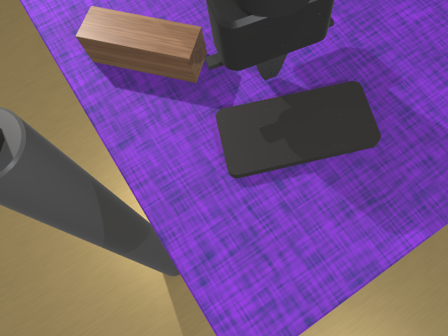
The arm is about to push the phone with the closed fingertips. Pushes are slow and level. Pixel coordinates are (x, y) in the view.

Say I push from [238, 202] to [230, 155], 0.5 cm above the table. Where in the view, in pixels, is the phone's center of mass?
[296, 127]

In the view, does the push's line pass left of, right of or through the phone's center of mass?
Left of it

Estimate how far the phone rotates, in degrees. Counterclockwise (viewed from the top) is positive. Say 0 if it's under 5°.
-13
